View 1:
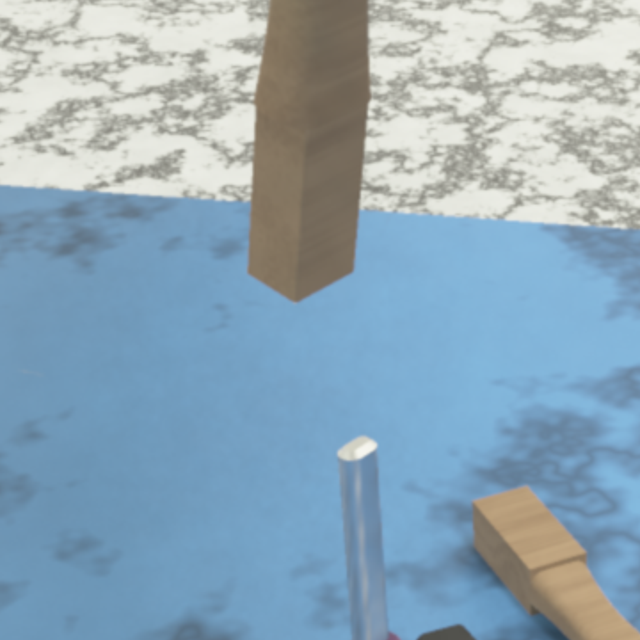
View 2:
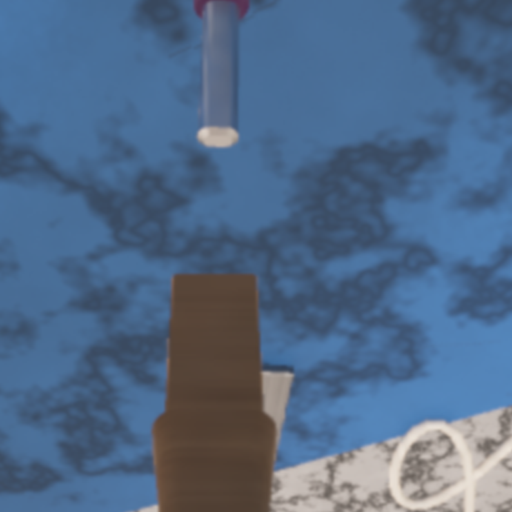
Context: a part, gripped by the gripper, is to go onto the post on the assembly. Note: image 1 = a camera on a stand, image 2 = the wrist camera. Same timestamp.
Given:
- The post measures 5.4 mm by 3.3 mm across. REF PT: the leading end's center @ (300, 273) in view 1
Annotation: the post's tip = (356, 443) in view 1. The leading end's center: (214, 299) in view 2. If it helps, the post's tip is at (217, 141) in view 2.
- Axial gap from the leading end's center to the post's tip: 2.10 cm
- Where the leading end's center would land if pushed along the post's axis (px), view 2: (217, 182)

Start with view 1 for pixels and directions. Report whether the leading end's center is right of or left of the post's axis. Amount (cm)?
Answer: Left, 0.50 cm

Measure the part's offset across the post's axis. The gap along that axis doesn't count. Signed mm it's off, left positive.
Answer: 5.0 mm

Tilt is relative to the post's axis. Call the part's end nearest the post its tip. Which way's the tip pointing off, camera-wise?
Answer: Away from the camera.

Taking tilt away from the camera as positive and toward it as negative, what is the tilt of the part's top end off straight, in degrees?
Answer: -8.9°
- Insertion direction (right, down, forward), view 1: [-0.03, 0.85, 0.52]
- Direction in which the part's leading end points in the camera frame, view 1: [-0.18, 0.76, 0.62]
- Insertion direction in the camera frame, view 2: [0.01, -0.72, 0.69]
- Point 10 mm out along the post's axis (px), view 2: (216, 193)

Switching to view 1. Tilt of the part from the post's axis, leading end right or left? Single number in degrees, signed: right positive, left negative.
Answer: -7.1

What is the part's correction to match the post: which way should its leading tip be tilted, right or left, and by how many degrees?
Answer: Right, 7.1 degrees
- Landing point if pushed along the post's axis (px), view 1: (313, 424)

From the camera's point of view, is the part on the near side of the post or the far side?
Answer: The far side.

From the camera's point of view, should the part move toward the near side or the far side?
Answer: Toward the near side.
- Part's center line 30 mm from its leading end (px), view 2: (214, 485)
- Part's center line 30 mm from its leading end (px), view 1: (316, 50)

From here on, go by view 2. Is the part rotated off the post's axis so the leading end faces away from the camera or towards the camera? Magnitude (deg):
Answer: Away, 11.3 degrees

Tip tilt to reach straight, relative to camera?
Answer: 11.3° toward the camera.
